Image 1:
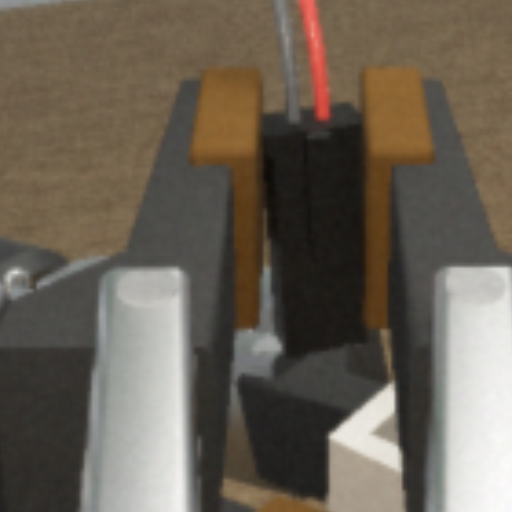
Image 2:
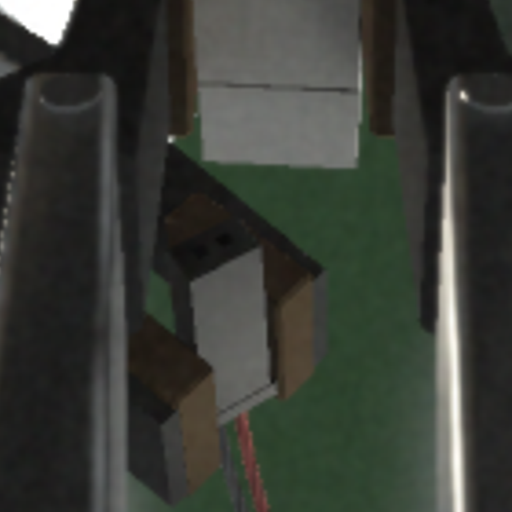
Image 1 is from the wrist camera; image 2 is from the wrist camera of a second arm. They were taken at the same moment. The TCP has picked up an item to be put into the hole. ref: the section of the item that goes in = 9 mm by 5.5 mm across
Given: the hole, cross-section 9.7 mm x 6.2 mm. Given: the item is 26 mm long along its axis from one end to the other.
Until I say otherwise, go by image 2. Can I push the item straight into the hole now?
Not yet. Swing the item's back end 4° away from the camera, pivoting on its leading end. Turn it 38° counterclockwise, as seen from its back end. Shift the item 8.5 mm right and 6.8 mm away from the camera. Then guide it straight in.

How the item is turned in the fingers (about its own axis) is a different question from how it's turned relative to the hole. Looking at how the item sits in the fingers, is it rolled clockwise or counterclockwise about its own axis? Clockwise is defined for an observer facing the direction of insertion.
counterclockwise

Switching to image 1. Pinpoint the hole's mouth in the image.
[416, 421]

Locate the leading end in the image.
[320, 339]

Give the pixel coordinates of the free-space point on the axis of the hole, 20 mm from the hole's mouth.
[421, 270]

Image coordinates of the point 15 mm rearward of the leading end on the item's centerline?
[313, 215]

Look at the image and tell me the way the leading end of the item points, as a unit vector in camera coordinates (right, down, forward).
[0.04, 0.93, 0.37]

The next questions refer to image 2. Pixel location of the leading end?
[213, 245]

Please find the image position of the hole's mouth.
[284, 120]

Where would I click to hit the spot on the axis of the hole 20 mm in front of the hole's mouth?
[288, 237]

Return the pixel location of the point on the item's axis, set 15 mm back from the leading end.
[221, 336]

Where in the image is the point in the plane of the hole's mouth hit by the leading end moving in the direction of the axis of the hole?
[207, 173]

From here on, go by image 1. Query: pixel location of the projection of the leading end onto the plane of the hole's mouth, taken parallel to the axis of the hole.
[320, 428]
